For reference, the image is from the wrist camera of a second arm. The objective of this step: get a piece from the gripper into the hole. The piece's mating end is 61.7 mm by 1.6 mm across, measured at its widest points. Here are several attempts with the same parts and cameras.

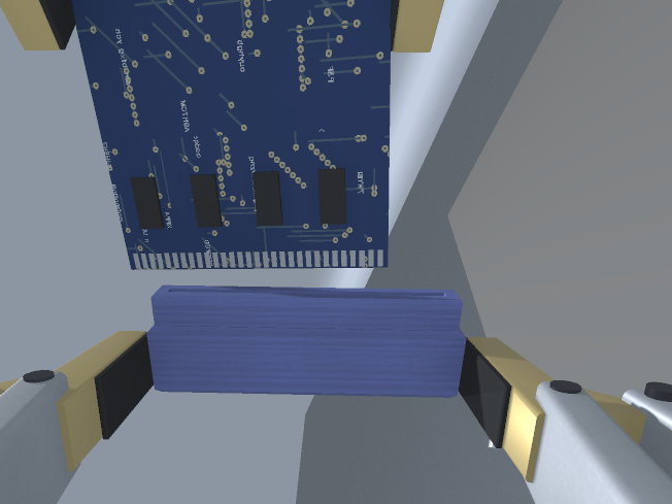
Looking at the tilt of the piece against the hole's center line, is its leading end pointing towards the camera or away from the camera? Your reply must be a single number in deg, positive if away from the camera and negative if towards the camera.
1
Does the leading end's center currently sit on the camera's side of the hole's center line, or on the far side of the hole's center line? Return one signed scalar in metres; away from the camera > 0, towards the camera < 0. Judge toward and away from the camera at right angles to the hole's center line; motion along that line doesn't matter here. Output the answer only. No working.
0.0069
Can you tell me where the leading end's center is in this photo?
(254, 267)
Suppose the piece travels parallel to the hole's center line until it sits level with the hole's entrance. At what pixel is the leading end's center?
(254, 283)

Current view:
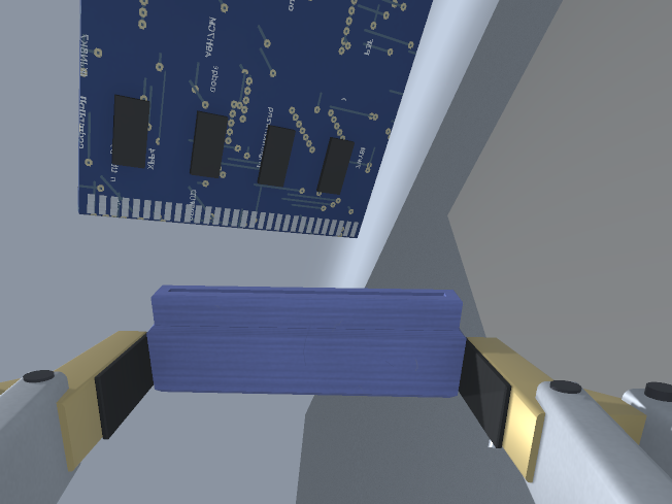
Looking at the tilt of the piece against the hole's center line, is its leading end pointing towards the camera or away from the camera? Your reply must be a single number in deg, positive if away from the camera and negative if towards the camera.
8
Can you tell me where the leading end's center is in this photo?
(236, 226)
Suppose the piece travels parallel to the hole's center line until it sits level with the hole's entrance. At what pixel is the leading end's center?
(239, 292)

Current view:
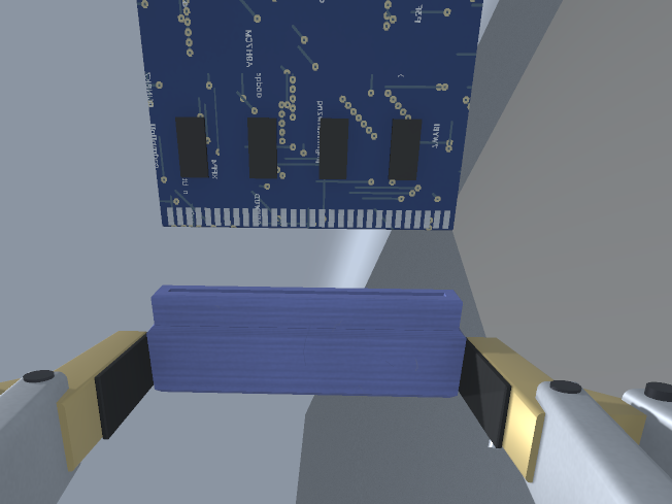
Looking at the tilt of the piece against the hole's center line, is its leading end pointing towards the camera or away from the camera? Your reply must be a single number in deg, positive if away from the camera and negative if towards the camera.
0
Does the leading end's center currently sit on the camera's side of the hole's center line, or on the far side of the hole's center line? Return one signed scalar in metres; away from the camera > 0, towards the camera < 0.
0.0000
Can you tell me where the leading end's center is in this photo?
(306, 227)
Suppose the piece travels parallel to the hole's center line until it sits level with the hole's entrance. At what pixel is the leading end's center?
(306, 292)

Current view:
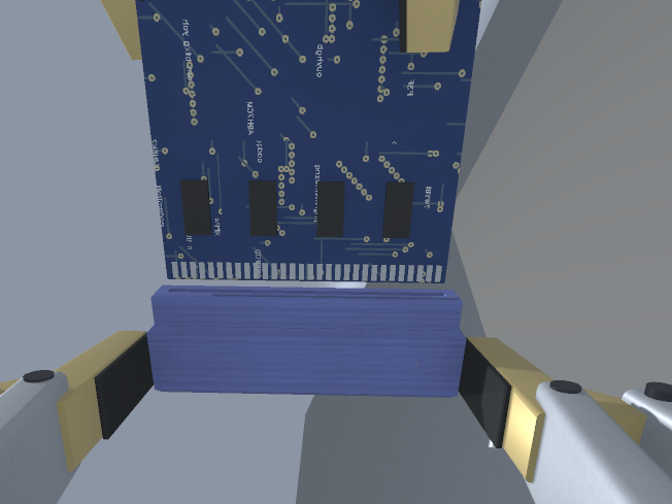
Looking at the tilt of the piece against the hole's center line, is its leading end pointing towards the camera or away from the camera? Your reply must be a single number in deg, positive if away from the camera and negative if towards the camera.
0
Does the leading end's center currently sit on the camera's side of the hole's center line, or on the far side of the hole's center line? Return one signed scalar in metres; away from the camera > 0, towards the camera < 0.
0.0002
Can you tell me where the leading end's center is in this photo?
(305, 280)
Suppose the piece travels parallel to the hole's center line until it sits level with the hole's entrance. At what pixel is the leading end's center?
(305, 292)

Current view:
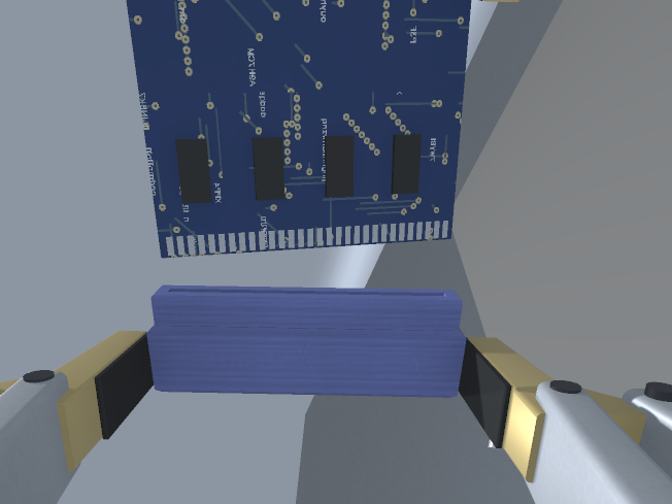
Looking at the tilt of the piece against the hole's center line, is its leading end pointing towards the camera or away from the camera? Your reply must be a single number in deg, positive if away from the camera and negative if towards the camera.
-3
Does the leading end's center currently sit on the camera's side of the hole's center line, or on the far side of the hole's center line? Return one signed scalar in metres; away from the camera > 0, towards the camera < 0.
-0.0044
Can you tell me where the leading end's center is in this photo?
(313, 247)
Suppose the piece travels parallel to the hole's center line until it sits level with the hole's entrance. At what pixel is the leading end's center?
(312, 298)

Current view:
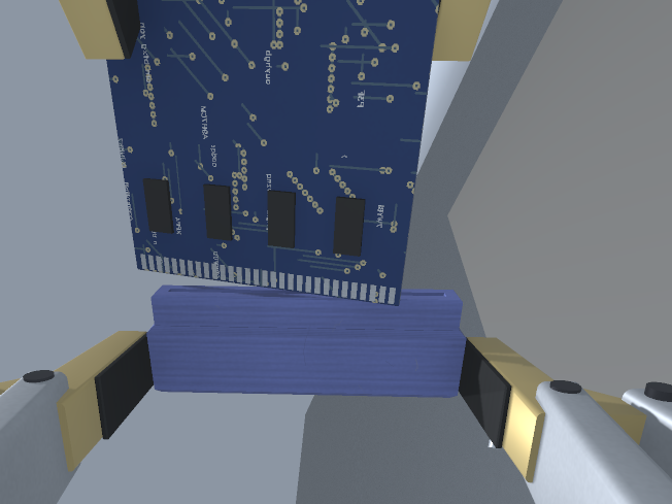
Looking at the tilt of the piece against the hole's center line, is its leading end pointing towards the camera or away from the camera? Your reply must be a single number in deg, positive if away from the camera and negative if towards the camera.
5
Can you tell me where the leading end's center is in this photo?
(261, 285)
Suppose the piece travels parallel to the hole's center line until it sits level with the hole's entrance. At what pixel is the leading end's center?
(261, 292)
